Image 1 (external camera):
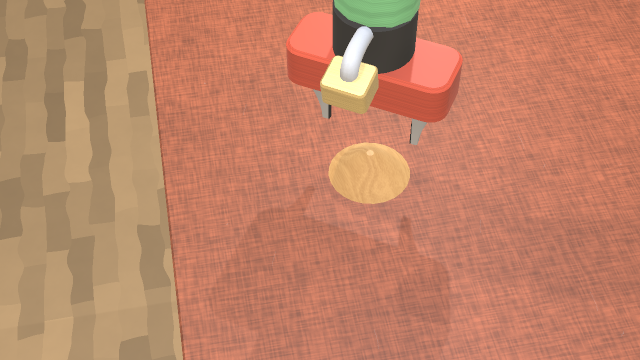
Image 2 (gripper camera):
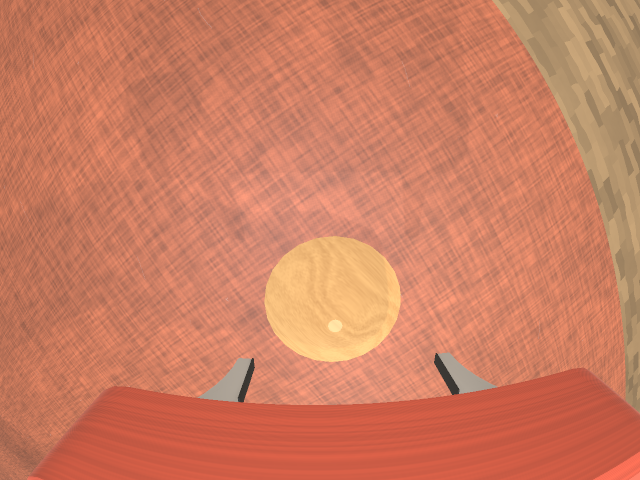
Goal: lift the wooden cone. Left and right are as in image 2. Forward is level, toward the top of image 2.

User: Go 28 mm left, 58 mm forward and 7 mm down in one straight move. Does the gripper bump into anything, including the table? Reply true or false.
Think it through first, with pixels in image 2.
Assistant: Path of the gripper's tip: (346, 363) to (276, 224)
Height above the table: 50 mm to 44 mm
Nothing is in the way.
Answer: false
